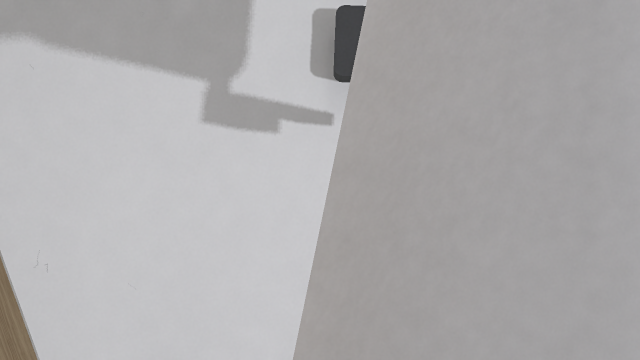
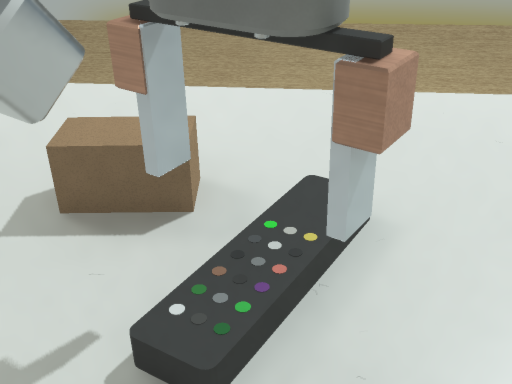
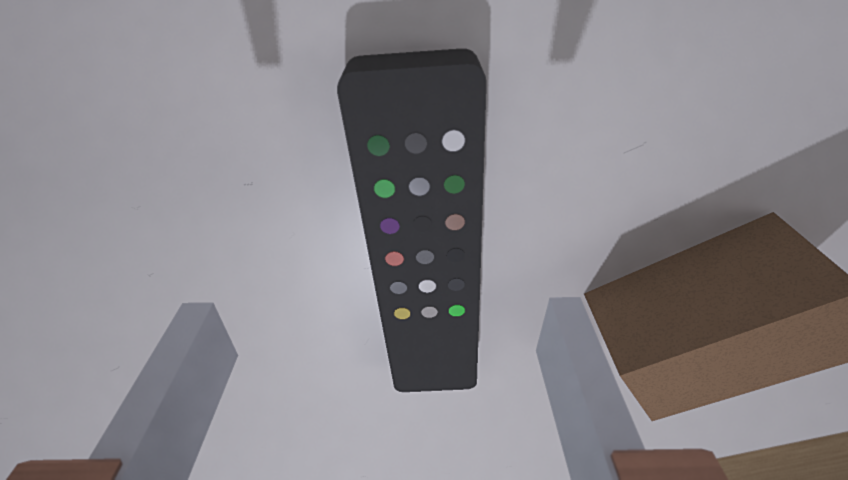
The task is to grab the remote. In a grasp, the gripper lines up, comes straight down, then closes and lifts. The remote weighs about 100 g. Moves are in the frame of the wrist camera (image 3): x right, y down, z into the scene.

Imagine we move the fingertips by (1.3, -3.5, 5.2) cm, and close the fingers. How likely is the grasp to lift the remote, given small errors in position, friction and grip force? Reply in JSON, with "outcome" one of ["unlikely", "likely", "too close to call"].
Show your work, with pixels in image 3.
Open fingertips: (324, 211) and (536, 208)
Their height above the table: 0.6 cm
Way in: clear.
The fingers overlap it by 1.2 cm from their tips.
Width at the pads: 4.3 cm
Once gripped, the pads press on it head-on.
Weight: about 100 g
Center of mass: (426, 264), 2.7 cm horizontally from the middle of where it's gripped
The pads can hold that.
Answer: {"outcome": "likely"}

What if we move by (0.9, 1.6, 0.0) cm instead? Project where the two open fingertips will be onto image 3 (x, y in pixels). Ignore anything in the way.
(261, 390) and (575, 385)

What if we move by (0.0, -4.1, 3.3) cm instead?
(273, 190) and (514, 186)
